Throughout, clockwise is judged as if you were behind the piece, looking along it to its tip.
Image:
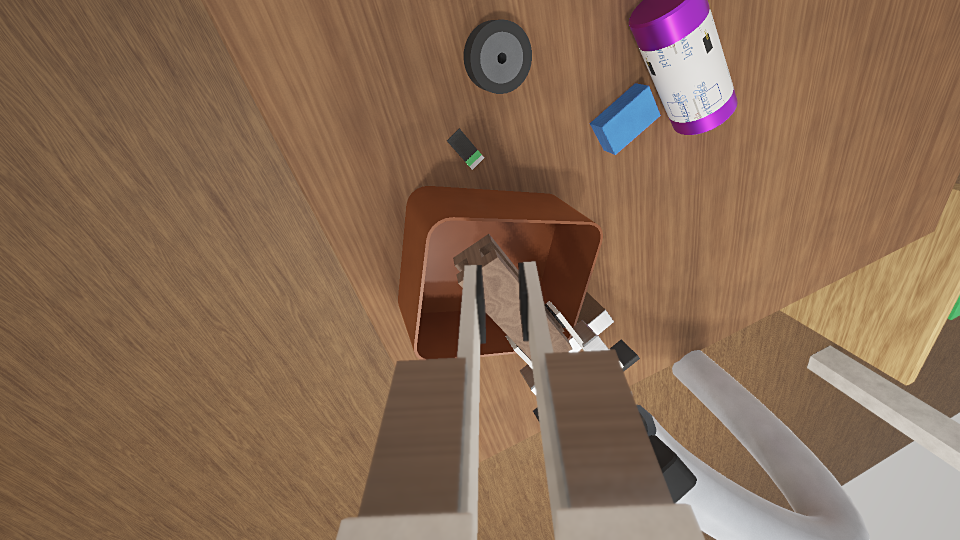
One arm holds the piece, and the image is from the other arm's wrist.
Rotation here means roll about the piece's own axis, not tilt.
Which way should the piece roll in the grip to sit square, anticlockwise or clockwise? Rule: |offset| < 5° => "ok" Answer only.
clockwise
